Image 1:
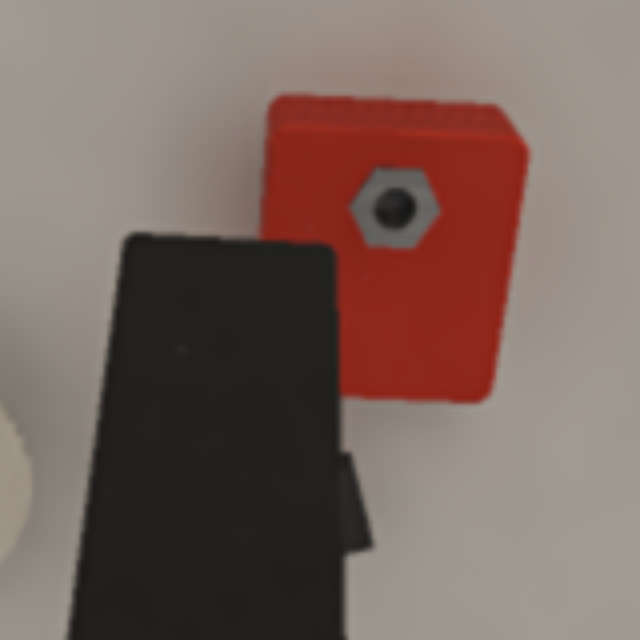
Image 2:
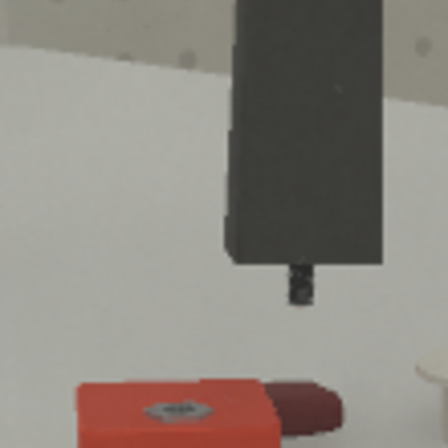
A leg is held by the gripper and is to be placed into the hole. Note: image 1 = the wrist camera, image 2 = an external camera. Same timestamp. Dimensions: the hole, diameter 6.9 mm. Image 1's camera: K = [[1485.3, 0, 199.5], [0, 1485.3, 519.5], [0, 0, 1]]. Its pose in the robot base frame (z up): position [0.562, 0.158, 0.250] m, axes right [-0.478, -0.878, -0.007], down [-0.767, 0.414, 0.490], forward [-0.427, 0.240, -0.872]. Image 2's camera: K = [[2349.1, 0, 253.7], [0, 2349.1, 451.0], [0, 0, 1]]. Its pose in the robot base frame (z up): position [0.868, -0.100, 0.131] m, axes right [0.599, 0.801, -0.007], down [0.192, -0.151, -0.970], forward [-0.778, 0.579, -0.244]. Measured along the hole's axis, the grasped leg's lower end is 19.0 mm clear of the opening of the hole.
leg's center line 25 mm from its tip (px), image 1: (221, 383)
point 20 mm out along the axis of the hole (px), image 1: (409, 251)
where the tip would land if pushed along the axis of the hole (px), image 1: (225, 265)
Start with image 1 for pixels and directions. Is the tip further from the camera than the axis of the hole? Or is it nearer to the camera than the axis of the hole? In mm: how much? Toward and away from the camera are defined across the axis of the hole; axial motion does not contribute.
further, 4 mm
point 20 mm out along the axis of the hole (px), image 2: (177, 312)
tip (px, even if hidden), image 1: (226, 308)
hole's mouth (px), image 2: (178, 409)
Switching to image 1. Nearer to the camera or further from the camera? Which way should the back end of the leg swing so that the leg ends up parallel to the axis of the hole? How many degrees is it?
nearer, 2°
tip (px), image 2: (300, 304)
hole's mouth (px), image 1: (395, 208)
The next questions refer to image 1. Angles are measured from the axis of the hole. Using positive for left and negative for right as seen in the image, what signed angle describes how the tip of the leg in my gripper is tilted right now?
-2°
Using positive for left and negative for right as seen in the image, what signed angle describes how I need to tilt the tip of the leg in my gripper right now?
2°
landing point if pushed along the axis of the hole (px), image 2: (300, 394)
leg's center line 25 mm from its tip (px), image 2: (303, 183)
